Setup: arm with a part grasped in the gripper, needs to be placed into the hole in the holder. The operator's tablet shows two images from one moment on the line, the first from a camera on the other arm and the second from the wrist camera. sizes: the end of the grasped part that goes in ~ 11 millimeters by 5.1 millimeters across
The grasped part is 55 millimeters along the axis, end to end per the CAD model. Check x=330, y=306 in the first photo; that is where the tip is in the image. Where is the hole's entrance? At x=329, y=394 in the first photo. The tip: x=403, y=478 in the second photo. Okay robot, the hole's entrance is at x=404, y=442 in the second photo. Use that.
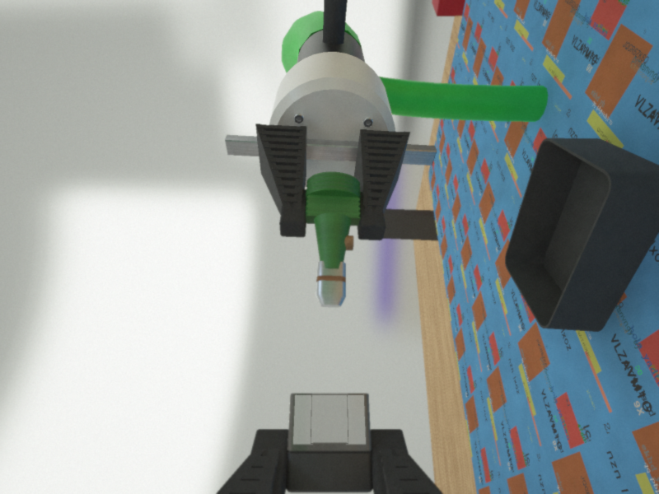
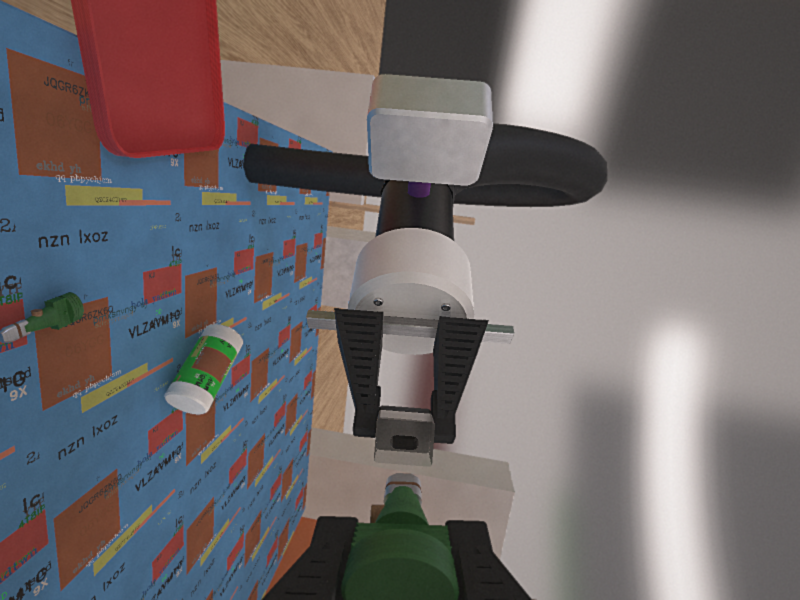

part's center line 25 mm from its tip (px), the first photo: x=332, y=243
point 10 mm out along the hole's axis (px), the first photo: x=329, y=361
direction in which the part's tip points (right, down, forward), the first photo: [-0.02, 0.90, -0.43]
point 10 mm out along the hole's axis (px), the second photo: x=404, y=451
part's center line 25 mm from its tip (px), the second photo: x=402, y=516
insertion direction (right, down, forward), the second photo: [0.00, 0.03, 1.00]
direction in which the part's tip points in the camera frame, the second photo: [0.02, 0.03, 1.00]
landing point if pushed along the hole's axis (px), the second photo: x=402, y=448
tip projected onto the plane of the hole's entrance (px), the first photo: x=330, y=394
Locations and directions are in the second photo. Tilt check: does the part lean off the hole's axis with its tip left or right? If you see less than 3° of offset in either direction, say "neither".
neither
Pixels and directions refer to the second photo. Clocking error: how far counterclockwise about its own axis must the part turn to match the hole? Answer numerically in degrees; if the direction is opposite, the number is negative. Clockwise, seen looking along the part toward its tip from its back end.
-3
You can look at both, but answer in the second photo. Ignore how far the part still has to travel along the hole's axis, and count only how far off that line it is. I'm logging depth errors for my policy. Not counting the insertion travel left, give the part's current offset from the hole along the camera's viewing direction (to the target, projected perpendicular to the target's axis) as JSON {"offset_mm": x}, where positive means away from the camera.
{"offset_mm": 2.3}
